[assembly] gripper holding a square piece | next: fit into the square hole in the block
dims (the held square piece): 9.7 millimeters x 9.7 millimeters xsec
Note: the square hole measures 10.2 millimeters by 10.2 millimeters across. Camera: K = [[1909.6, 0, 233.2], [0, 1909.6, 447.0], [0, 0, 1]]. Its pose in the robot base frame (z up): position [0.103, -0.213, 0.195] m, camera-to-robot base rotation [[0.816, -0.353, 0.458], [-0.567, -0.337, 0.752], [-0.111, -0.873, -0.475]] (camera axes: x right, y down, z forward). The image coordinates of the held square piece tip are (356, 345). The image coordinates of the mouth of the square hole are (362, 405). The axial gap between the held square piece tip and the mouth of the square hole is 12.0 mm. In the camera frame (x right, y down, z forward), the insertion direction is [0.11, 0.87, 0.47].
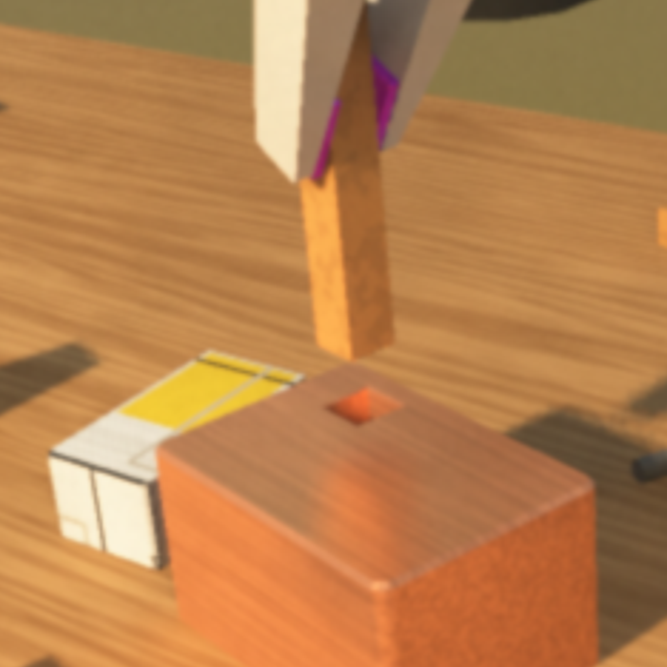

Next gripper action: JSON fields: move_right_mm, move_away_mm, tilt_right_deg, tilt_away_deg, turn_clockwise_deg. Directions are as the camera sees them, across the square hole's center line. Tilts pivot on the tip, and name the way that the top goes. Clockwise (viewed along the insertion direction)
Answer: {"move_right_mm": 0.1, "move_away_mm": -0.1, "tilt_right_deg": 0, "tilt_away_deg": 0, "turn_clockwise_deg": 0}

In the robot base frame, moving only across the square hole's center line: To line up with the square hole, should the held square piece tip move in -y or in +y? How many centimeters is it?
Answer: 0.0 cm

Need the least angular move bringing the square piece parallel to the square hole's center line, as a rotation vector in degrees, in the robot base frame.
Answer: [0, 0, 0]

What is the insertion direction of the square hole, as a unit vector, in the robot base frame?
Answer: [0.00, 0.00, -1.00]
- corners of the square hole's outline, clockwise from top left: (322, 406), (367, 387), (402, 405), (357, 425)
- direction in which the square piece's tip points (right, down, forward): [0.12, 0.87, 0.48]
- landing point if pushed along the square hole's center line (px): (362, 405)
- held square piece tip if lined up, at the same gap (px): (357, 345)
